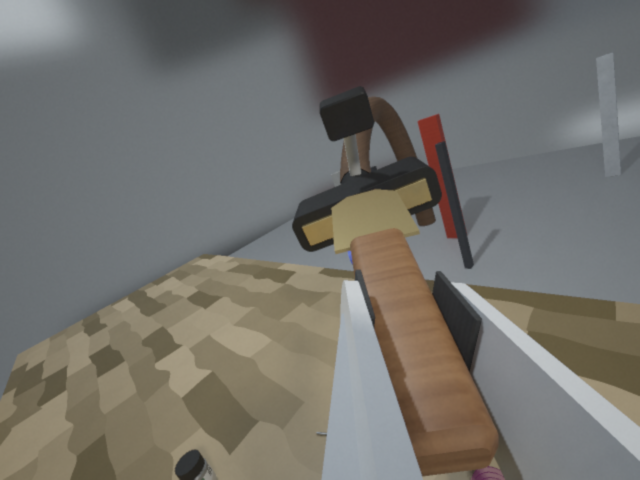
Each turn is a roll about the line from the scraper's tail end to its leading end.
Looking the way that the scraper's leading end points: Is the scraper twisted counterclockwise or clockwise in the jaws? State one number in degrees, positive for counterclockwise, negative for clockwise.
18
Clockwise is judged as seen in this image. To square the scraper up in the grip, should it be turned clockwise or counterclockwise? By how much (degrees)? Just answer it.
Clockwise, 18°
